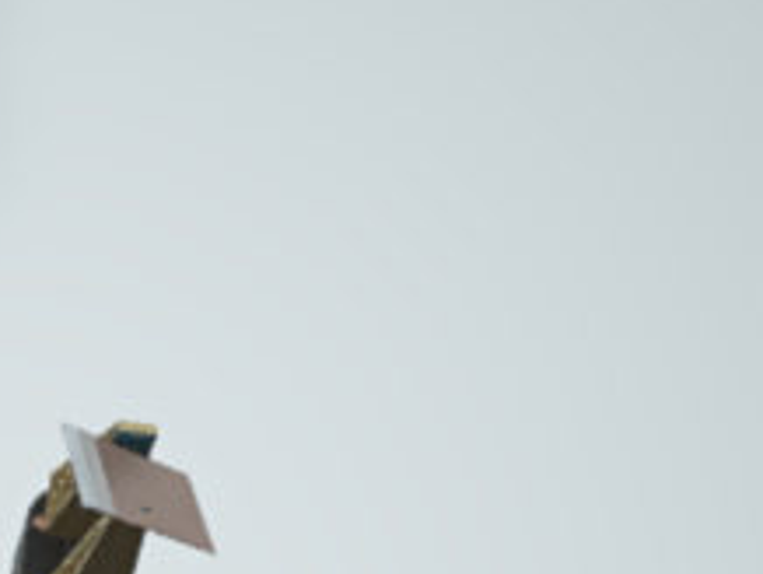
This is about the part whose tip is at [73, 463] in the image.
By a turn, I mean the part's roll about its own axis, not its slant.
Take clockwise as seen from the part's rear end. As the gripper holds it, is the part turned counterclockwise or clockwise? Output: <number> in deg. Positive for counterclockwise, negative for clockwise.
-27.3
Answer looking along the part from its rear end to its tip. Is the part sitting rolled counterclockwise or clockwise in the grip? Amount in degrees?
Clockwise, 27.3°
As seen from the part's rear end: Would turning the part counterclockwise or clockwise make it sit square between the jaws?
Counterclockwise
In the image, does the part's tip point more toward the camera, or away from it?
Toward
